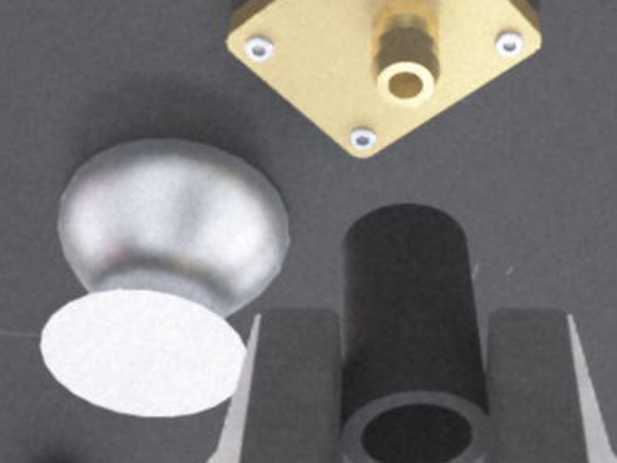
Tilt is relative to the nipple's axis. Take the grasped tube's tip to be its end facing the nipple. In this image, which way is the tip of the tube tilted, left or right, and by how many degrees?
Left, 3 degrees
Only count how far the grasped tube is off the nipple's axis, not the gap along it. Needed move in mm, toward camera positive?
-4.0 mm
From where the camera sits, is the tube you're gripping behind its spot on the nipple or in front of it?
In front
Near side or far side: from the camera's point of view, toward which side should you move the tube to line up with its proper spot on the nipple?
Far side
